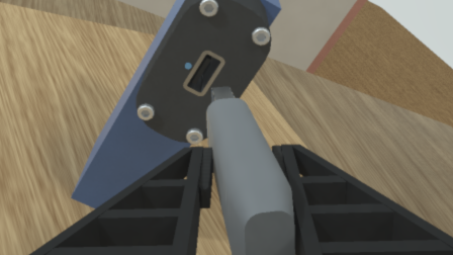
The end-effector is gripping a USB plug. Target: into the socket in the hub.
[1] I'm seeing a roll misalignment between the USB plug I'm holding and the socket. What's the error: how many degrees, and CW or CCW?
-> 33° CCW
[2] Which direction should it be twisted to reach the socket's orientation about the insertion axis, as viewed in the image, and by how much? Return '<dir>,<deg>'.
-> clockwise,33
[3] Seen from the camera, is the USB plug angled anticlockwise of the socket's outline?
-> Yes
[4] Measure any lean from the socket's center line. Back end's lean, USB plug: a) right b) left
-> a
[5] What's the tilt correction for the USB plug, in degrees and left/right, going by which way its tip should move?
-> 7° right
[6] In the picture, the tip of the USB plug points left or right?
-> left
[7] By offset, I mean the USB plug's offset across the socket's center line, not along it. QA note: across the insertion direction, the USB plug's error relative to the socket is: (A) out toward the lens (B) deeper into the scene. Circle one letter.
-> A
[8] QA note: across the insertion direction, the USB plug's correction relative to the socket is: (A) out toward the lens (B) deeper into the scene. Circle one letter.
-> B
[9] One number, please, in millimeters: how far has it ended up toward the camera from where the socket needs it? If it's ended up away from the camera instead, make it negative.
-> +6 mm
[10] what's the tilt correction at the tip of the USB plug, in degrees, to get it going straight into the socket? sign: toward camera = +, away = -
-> +12°
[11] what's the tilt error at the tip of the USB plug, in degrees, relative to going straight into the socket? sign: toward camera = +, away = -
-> -12°
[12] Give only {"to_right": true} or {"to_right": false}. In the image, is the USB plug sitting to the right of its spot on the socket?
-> {"to_right": true}
